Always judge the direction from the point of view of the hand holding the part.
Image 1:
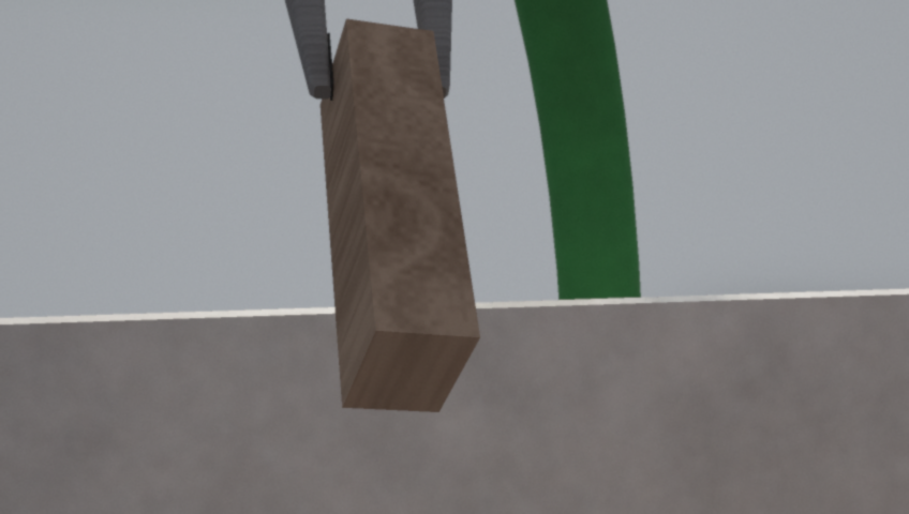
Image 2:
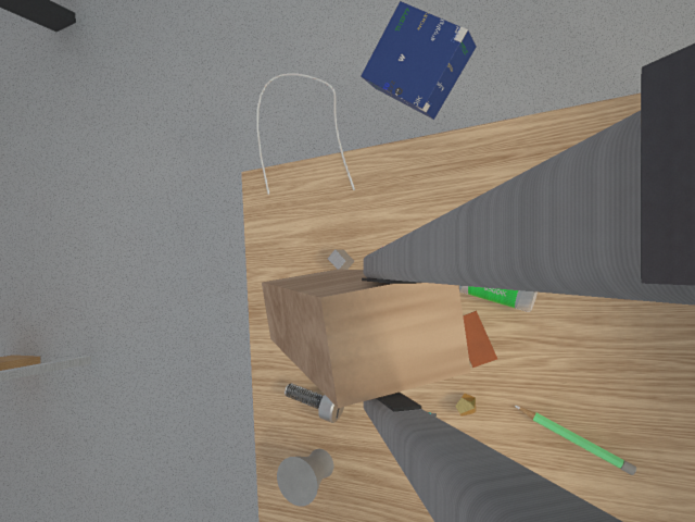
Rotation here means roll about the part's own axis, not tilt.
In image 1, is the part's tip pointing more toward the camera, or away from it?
toward

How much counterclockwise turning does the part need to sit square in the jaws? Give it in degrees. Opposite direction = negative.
-9

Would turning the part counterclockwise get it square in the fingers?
no
